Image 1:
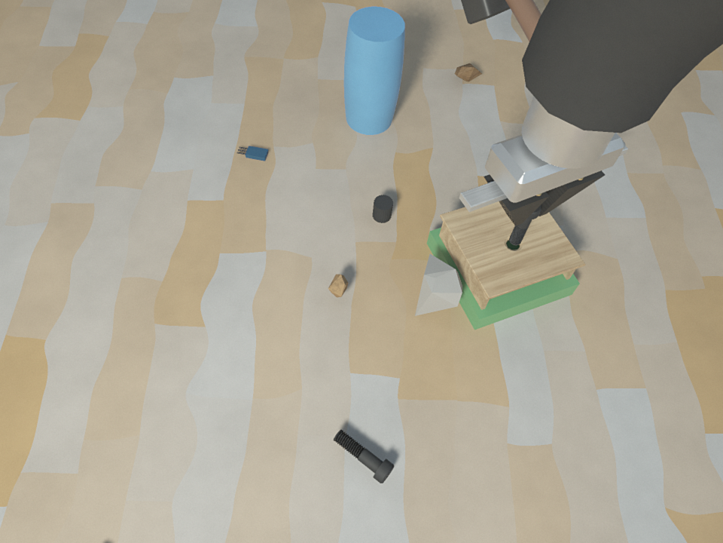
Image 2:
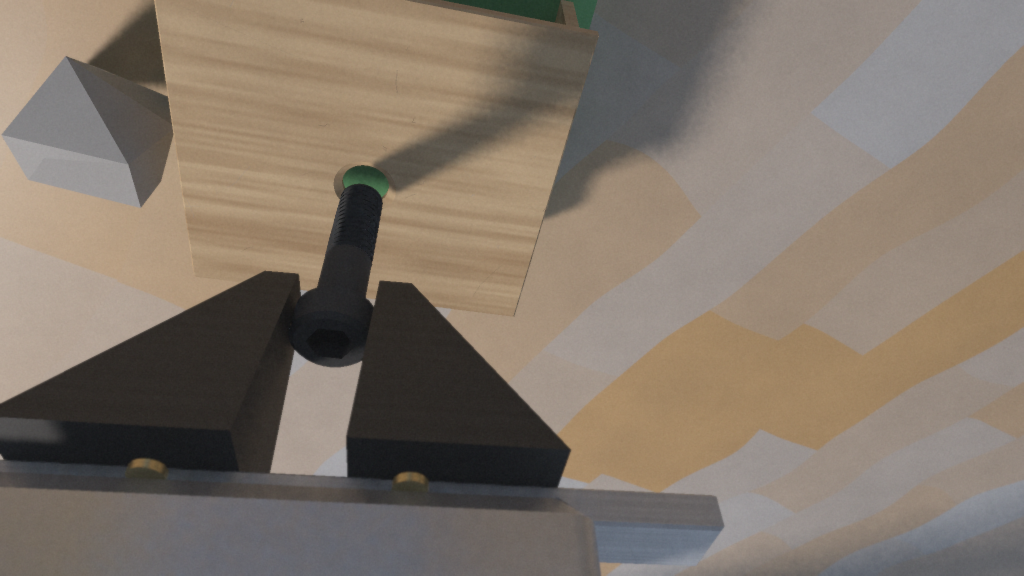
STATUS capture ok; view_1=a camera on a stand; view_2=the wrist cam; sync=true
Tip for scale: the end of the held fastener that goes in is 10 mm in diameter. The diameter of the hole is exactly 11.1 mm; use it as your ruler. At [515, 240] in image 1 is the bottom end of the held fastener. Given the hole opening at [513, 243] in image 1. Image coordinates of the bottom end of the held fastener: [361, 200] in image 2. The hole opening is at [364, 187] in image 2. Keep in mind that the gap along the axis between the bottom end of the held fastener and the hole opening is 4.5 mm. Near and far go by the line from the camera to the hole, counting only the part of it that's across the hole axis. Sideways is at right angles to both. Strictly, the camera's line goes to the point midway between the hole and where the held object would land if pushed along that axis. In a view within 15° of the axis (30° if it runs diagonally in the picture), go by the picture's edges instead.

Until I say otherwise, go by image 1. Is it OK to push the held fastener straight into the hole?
Yes. It's lined up and straight, so guide it straight in.
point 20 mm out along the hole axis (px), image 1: [520, 228]
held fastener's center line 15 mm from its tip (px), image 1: [520, 229]
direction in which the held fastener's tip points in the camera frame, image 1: [-0.05, 0.53, 0.85]
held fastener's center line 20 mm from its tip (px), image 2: [349, 256]
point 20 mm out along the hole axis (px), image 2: [353, 241]
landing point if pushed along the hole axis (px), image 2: [364, 188]
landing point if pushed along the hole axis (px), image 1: [513, 243]
